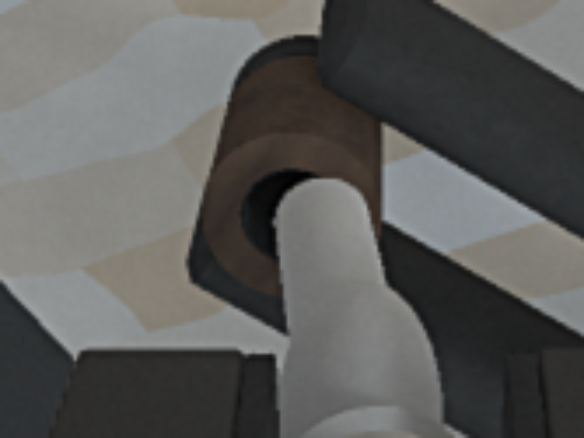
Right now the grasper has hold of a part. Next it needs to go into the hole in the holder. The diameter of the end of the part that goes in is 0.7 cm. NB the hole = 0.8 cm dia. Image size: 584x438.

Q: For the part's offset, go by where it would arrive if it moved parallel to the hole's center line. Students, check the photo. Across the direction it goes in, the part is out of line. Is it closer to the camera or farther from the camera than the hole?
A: Closer
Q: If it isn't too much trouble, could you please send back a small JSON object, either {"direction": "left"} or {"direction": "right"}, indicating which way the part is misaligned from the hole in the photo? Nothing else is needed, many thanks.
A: {"direction": "right"}
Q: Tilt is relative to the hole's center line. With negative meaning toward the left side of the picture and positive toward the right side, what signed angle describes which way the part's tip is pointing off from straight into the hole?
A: -7.3°
